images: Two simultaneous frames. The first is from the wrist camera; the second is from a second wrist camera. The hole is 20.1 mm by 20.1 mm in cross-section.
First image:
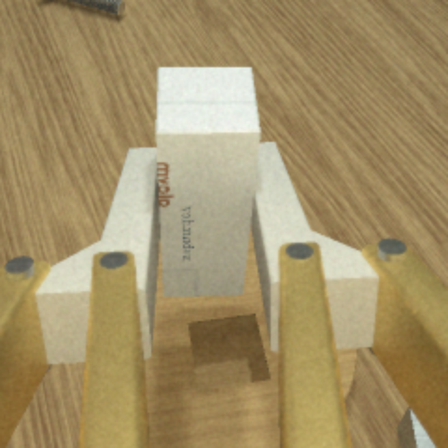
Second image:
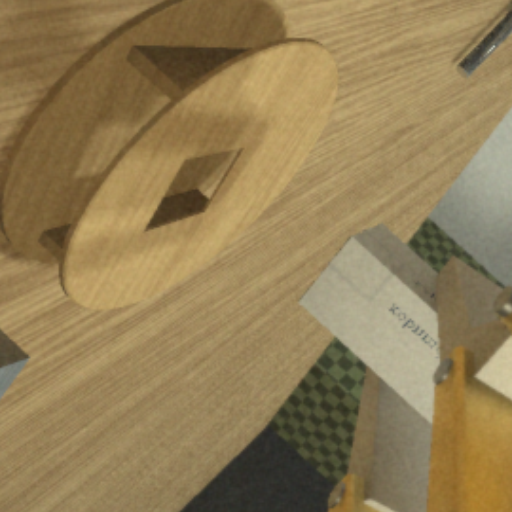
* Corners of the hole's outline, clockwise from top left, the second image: (187, 162), (247, 149), (207, 213), (145, 234)
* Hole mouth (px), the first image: (228, 349)

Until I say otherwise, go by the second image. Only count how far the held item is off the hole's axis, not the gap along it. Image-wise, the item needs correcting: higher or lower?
Lower

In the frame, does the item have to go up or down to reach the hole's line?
It has to go down in the frame.
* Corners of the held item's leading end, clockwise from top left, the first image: (166, 234), (235, 233), (240, 294), (165, 296)
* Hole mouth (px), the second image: (198, 190)
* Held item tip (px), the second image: (340, 259)
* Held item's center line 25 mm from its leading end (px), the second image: (424, 336)
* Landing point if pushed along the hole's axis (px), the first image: (200, 328)
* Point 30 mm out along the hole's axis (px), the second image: (300, 283)
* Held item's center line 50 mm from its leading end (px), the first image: (206, 118)

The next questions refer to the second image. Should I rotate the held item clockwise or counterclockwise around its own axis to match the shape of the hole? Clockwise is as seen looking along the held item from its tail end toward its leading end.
Counterclockwise
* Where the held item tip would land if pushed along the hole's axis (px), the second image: (233, 162)
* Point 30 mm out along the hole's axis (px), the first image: (233, 290)

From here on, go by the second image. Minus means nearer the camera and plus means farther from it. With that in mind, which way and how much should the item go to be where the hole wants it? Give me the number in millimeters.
-2.6 mm

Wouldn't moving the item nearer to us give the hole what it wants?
Yes
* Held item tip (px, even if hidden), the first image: (202, 263)
